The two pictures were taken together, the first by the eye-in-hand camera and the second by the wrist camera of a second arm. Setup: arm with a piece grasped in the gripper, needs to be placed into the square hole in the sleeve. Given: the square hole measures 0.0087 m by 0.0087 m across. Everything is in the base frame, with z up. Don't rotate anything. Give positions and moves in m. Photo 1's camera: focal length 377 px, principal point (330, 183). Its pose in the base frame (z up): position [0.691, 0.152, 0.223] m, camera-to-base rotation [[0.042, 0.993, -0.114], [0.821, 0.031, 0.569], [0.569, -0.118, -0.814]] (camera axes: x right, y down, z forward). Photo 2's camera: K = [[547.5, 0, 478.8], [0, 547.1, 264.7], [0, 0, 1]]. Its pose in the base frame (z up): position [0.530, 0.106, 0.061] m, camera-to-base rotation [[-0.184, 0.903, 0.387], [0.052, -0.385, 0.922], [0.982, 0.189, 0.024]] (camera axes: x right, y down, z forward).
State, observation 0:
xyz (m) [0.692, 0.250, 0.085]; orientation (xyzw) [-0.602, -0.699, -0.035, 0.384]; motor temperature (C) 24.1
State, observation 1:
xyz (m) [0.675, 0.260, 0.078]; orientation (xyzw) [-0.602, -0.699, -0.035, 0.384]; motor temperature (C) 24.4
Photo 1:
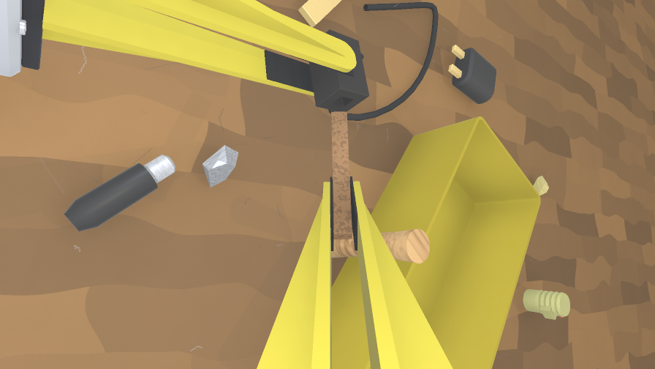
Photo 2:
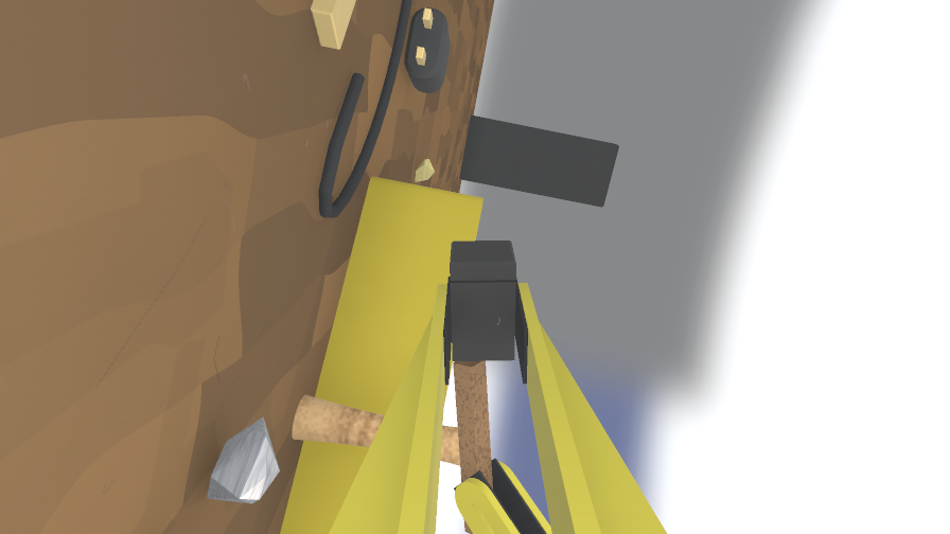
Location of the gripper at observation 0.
[0.692, 0.250, 0.085]

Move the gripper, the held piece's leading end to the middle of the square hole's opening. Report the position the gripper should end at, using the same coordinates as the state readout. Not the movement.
[0.668, 0.260, 0.081]
